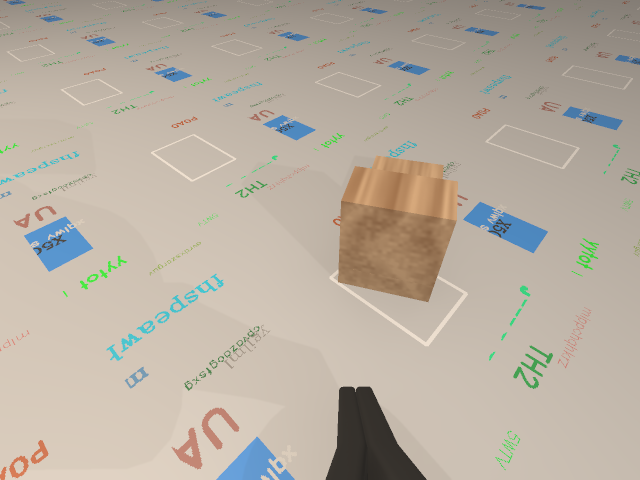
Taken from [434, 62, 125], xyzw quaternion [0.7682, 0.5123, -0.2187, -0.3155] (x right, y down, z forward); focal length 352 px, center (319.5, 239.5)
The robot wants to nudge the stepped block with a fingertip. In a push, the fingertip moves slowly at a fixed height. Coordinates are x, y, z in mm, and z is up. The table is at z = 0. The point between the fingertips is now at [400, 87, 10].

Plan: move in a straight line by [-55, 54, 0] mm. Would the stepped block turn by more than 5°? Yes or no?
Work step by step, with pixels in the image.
The push goes from [355, 409] to [408, 244].
In the image, it goes mostly up.
The center of mass is at [396, 220]. Projected to the push's height, it's at [394, 229].
The push's line passes right of the center of mass.
Pushing up, right of the center of mass, turns it counterclockwise.
Answer: Yes

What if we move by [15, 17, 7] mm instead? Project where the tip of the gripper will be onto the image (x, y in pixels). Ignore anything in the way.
[434, 428]

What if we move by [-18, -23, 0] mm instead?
[269, 384]

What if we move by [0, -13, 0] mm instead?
[317, 426]
